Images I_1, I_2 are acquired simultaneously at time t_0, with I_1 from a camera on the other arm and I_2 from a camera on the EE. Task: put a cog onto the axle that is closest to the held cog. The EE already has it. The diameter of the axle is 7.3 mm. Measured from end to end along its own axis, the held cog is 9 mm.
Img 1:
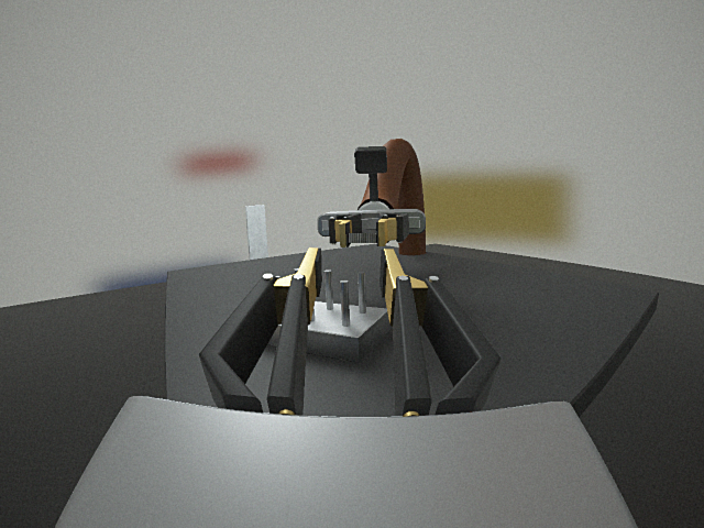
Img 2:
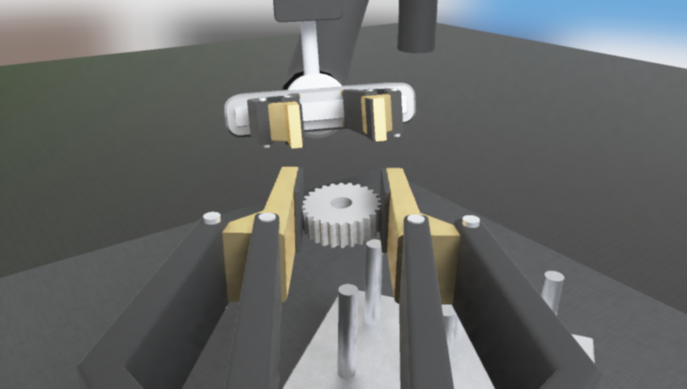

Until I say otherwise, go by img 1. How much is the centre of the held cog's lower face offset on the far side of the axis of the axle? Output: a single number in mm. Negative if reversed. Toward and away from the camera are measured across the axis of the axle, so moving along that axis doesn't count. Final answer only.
+1.4

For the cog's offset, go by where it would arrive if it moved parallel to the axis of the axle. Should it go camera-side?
Yes.

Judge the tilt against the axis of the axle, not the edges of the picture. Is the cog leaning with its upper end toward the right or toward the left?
Its upper end is leaning toward the right.

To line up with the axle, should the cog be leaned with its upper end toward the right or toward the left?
Its upper end should be leaned toward the left.

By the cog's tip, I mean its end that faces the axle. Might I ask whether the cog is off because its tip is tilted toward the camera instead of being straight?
Yes
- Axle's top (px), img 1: (361, 272)
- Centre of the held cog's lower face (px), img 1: (362, 242)
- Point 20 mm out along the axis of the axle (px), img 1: (360, 251)
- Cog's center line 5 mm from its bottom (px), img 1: (362, 237)
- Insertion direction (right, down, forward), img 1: [0.05, 0.98, 0.18]
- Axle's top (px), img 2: (348, 289)
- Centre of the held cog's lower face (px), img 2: (342, 224)
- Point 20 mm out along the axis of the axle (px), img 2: (349, 243)
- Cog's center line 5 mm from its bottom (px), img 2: (341, 212)
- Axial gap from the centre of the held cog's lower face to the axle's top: 28.2 mm
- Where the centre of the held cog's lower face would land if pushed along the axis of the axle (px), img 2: (341, 292)
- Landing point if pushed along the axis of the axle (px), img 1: (363, 272)

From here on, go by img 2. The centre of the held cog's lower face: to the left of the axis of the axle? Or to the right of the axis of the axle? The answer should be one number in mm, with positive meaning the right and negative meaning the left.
-2.6

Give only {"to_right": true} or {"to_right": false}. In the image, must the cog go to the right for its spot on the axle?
{"to_right": true}
